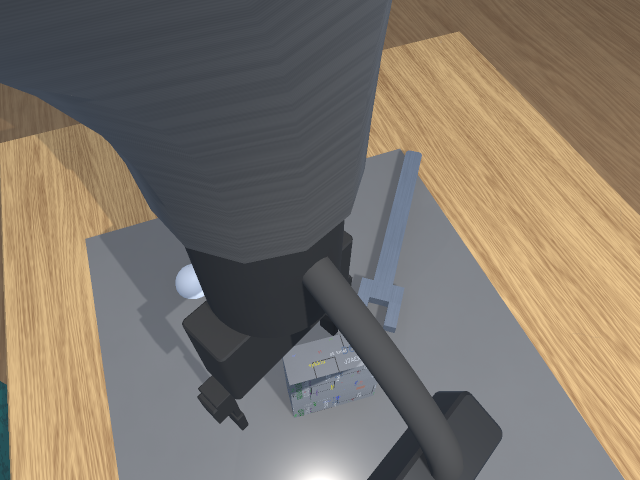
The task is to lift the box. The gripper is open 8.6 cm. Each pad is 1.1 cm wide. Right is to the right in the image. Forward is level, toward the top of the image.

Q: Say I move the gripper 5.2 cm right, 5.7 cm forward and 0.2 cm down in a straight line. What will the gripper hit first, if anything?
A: The box
